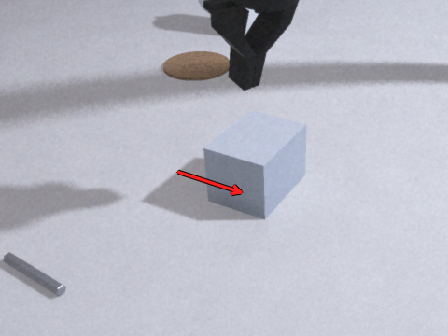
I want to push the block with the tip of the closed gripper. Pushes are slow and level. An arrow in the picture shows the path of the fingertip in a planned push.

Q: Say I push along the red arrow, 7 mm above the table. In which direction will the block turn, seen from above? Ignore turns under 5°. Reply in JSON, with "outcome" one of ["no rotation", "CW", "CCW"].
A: {"outcome": "CCW"}
